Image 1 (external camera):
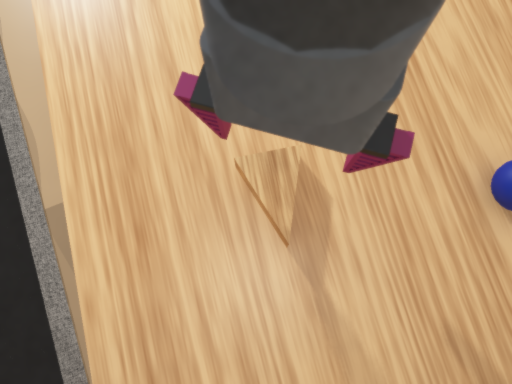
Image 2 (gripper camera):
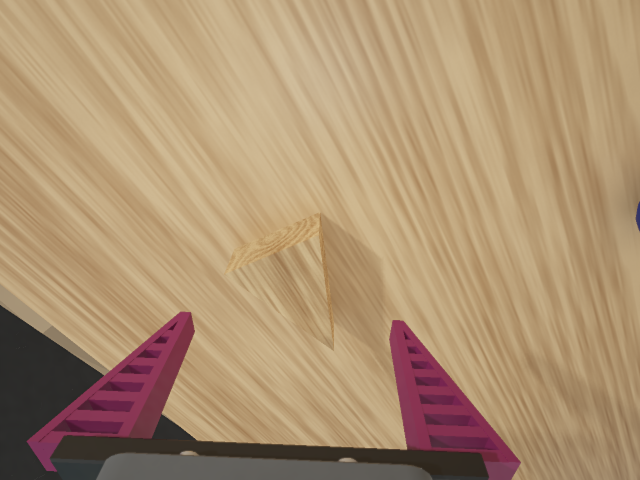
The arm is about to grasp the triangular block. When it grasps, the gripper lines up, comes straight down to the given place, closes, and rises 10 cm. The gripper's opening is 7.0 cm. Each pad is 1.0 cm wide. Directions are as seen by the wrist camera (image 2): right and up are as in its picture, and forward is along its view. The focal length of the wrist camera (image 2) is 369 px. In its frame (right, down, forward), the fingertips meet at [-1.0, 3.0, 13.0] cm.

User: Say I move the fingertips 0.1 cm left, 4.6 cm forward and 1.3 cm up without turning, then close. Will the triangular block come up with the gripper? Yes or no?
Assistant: Yes

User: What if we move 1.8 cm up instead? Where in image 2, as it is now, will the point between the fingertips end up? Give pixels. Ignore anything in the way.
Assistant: [291, 276]

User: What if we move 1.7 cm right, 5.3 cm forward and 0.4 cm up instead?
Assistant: [334, 292]

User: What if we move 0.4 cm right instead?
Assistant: [301, 325]

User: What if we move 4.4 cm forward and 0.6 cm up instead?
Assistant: [298, 290]

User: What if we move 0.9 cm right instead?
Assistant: [315, 325]

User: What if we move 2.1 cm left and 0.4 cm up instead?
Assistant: [232, 314]

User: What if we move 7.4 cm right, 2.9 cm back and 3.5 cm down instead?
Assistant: [552, 475]
